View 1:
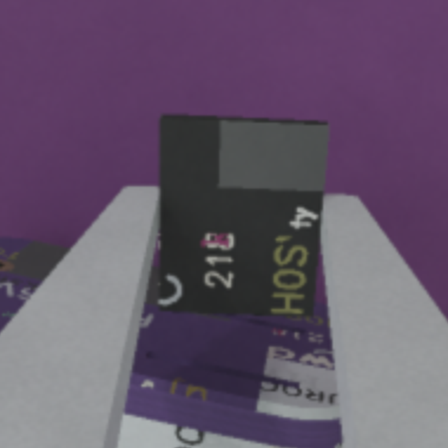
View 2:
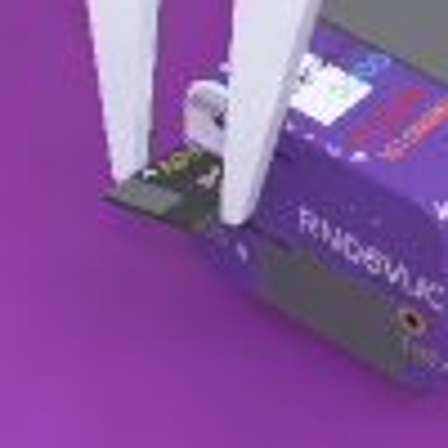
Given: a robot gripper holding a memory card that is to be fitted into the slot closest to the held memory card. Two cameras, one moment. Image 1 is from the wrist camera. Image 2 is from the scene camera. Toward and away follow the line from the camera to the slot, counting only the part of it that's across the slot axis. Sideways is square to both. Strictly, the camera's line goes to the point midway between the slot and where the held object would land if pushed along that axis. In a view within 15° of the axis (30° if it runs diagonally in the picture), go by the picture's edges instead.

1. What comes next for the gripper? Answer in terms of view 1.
Tilt the memory card's rear end 7° to the right and 15° away from the viewer, pivoting on its leading end. Roll it 6° clockwise, as seen from its rear end. Then push it straight in.

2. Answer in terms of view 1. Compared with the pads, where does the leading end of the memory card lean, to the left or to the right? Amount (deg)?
0°

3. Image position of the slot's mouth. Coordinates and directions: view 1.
(223, 370)

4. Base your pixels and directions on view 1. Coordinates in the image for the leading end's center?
(236, 311)

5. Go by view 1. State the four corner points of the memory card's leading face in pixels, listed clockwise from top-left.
(160, 304), (312, 311), (313, 318), (159, 311)

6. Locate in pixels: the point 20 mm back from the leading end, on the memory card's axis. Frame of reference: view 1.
(241, 196)

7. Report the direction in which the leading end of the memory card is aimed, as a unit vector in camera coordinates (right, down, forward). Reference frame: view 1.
[-0.06, 0.90, 0.44]

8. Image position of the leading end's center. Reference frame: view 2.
(223, 162)

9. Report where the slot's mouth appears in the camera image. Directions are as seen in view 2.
(252, 140)

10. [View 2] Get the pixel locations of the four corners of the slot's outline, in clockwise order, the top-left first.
(211, 113), (293, 159), (293, 168), (212, 122)

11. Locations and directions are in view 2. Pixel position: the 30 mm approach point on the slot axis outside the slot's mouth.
(167, 207)

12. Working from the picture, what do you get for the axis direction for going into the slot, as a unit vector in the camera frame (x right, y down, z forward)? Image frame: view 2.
[0.63, -0.50, 0.59]

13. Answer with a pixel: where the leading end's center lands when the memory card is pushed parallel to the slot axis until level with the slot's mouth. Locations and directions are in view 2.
(251, 140)

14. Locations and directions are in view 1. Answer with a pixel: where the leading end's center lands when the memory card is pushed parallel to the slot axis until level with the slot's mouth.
(224, 370)
